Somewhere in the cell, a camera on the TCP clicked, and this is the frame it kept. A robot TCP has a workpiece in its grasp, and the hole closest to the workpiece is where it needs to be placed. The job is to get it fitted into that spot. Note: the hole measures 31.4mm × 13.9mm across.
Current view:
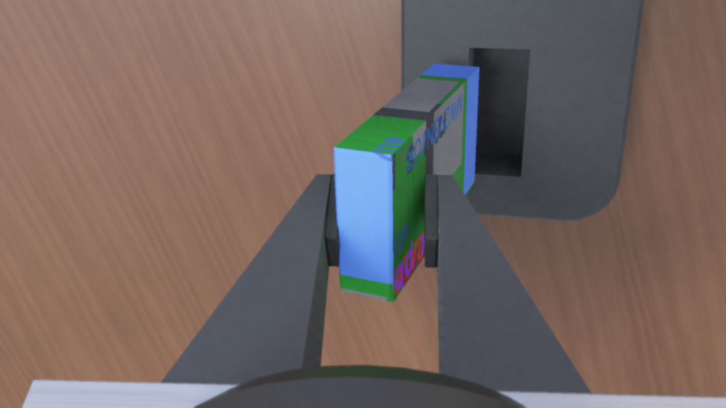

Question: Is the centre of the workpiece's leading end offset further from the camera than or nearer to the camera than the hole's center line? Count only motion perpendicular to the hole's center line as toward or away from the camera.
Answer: further
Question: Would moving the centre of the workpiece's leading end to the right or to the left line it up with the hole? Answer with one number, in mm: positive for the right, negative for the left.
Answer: 8
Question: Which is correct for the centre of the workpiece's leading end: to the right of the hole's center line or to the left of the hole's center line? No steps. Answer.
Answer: left
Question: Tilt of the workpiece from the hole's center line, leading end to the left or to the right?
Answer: right
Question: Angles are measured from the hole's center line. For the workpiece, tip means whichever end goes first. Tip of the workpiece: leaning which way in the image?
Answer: Right
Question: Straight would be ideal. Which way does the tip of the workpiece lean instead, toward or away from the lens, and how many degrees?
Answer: Toward the lens, 2.6°
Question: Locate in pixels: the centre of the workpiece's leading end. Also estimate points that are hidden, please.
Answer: [455, 123]
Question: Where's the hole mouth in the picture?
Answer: [495, 114]
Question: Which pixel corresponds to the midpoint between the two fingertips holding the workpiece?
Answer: [384, 188]
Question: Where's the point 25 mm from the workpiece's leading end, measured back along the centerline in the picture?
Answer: [421, 162]
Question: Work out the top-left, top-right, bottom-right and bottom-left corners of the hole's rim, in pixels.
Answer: [468, 47], [530, 49], [521, 176], [464, 173]
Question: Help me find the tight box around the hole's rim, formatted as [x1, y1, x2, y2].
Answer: [464, 47, 530, 176]
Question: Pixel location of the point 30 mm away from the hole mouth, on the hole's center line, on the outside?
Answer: [486, 160]
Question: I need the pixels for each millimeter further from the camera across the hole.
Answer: 4.0
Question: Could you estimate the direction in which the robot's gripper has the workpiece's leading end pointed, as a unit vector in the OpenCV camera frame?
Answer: [0.39, -0.41, 0.83]
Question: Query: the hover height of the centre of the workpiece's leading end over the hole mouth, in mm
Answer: 8
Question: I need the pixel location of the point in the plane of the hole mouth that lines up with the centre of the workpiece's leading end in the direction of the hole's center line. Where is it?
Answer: [459, 113]
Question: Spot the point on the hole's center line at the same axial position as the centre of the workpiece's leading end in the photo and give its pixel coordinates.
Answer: [493, 125]
